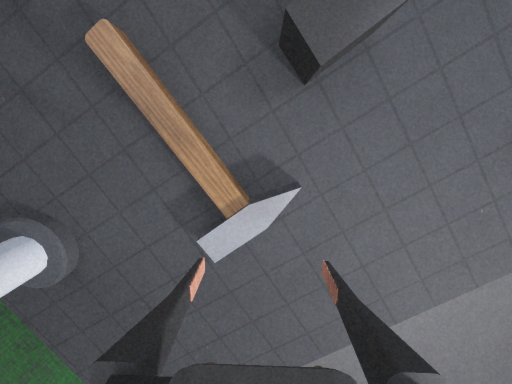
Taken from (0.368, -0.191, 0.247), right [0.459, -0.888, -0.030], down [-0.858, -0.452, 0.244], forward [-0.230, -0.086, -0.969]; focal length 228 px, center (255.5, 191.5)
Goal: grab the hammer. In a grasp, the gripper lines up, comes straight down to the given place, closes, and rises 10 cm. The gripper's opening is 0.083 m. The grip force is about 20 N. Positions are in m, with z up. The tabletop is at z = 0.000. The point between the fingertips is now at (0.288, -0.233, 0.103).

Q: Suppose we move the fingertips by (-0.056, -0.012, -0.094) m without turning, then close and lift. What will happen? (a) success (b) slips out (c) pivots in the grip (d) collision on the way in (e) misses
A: e

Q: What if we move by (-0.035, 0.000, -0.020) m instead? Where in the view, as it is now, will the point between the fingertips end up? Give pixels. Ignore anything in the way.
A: (243, 284)

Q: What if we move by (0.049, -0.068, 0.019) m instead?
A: (400, 265)
